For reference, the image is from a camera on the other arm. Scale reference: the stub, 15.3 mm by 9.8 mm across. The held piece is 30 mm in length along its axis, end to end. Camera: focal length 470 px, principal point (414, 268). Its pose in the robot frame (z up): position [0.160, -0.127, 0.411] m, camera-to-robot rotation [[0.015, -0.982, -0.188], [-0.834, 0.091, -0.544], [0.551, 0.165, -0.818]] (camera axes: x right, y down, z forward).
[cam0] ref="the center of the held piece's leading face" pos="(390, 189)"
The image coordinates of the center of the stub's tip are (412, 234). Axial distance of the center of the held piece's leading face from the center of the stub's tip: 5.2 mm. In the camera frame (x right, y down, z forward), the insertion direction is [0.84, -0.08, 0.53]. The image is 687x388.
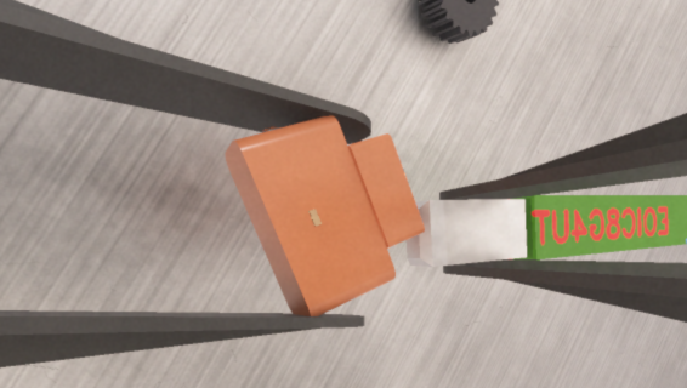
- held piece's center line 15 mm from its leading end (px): (333, 211)
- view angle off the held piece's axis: 61°
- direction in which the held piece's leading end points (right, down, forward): [0.79, -0.39, 0.47]
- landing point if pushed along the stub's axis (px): (410, 189)
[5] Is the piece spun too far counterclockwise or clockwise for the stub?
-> Counterclockwise
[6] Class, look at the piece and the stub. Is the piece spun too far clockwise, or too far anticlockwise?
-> anticlockwise
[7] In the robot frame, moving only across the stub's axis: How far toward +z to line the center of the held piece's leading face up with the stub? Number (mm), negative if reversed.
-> 1.3
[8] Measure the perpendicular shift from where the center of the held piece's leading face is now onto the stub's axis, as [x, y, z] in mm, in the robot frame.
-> [-10.4, 0.1, 1.3]
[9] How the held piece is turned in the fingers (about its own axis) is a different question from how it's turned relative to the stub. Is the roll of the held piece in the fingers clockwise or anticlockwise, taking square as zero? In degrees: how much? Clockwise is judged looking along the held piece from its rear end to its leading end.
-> 1° clockwise
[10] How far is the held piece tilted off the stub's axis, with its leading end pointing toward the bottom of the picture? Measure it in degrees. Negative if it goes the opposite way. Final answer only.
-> -18
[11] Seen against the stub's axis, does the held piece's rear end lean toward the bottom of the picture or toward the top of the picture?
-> down
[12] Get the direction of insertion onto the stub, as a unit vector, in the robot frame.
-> [0.00, -1.00, 0.01]
